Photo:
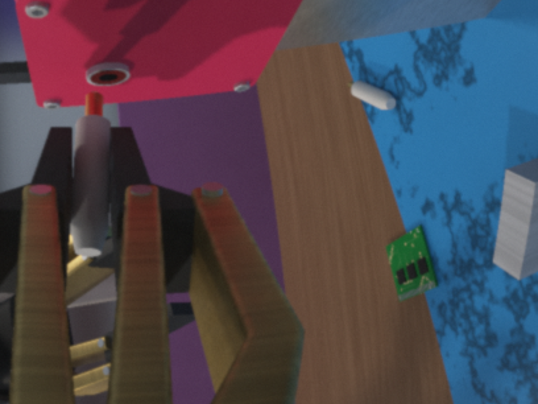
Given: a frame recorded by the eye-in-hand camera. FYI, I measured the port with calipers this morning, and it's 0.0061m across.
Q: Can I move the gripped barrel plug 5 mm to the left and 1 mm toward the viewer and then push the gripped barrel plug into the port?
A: Not yet. That move goes the wrong way. Swing the gripped barrel plug's back end 6 deg to the right and 14 deg away from the viewer, pivoting on its tip. Move the gripped barrel plug 5 mm to the right and 1 mm toward the viewer. Then slide it straight in.
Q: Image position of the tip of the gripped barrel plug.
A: [94, 95]
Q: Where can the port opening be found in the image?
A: [108, 77]
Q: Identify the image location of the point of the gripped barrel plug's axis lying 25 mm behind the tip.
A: [91, 164]
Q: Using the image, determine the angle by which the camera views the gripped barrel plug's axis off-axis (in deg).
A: 55
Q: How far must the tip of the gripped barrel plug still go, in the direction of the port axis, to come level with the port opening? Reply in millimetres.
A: 5 mm
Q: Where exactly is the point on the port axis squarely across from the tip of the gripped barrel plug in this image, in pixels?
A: [109, 91]
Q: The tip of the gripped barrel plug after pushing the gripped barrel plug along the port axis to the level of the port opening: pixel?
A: [93, 80]
